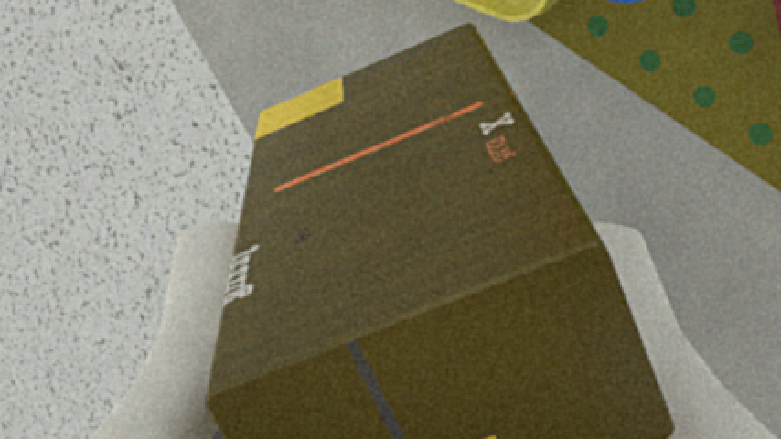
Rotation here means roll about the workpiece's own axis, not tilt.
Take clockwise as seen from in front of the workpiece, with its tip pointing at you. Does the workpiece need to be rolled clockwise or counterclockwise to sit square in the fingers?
Counterclockwise

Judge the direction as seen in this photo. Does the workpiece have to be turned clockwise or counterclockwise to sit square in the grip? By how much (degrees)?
Clockwise, 23.8 deg

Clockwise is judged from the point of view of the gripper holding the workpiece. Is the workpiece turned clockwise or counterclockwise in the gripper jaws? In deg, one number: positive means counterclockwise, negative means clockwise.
23.8
